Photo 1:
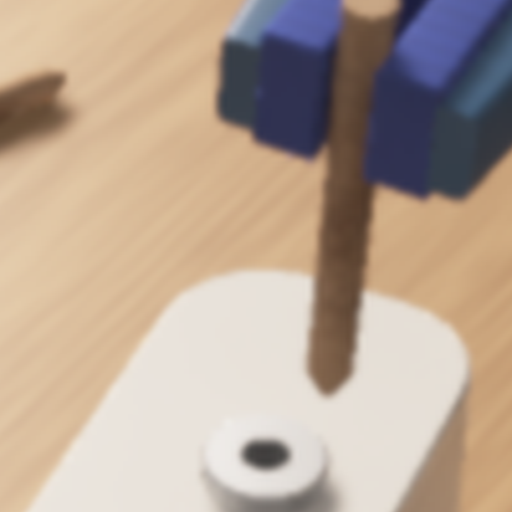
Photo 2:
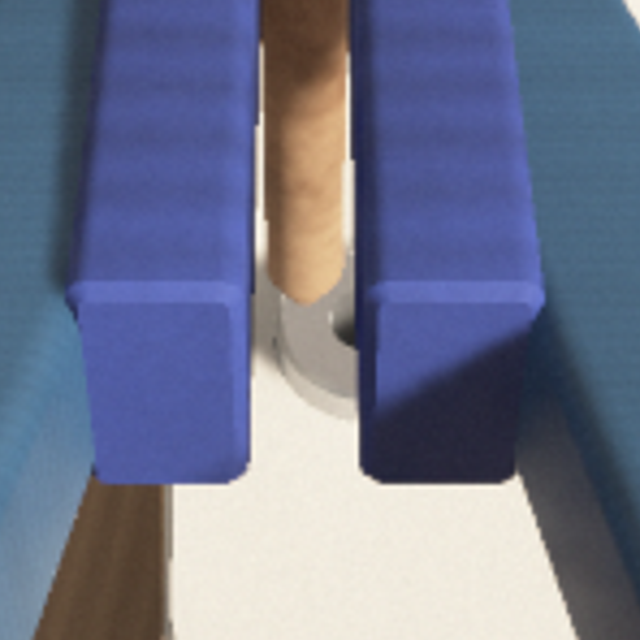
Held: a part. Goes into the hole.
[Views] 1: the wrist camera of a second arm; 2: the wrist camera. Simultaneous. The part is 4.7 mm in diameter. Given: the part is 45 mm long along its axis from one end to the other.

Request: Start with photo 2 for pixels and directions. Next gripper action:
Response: Swing the part's back end 3.2° right, pivoting on its leading end. Move the part 4 mm right and 4 mm away from the camera. Then push it straight in.
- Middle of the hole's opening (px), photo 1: (265, 454)
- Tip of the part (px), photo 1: (327, 392)
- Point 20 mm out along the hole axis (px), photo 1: (270, 288)
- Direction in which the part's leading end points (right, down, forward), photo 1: [-0.02, 0.78, 0.63]
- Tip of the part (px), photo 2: (304, 295)
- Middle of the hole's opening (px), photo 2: (367, 320)
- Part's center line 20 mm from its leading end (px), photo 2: (304, 65)
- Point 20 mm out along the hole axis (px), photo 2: (393, 108)
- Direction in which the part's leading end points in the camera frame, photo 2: [0.00, 0.78, 0.63]
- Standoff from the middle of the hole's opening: 7 mm
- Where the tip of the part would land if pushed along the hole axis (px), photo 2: (298, 361)
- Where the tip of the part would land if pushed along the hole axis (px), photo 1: (324, 447)
